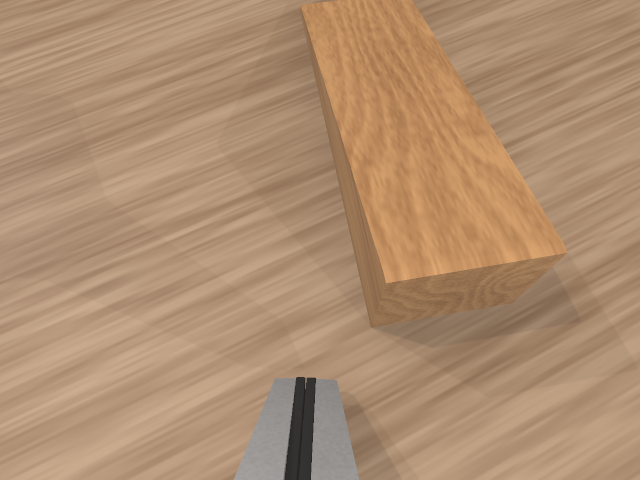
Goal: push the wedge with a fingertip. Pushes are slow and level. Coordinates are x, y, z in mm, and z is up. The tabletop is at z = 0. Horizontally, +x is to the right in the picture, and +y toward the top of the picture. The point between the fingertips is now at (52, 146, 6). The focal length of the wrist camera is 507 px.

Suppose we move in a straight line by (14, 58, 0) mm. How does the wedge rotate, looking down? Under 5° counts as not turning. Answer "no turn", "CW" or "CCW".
no turn
